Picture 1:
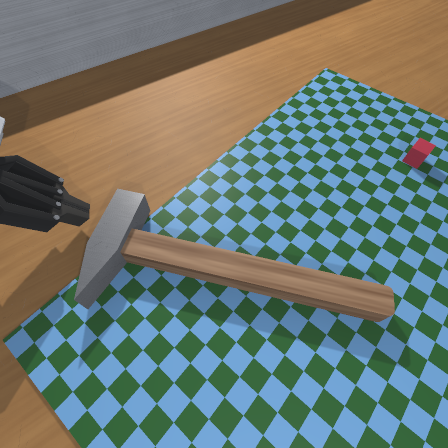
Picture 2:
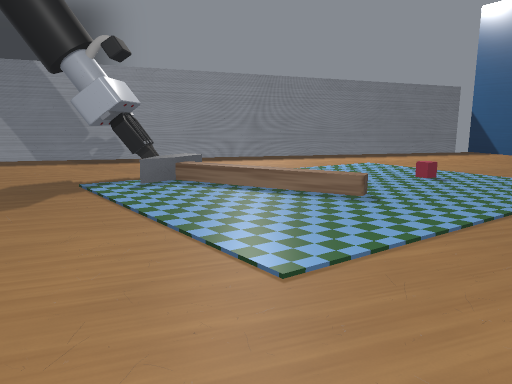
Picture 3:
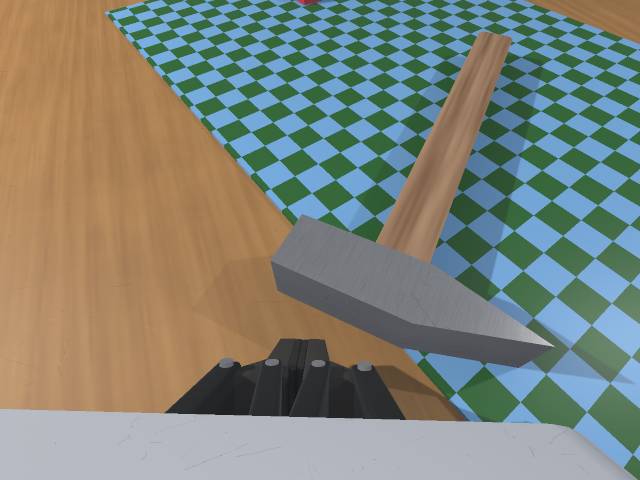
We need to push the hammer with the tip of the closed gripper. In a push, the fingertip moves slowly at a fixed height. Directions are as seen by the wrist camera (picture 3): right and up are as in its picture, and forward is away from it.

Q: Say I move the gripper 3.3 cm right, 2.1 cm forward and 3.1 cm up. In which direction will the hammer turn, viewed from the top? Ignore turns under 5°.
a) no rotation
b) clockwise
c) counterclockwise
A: a
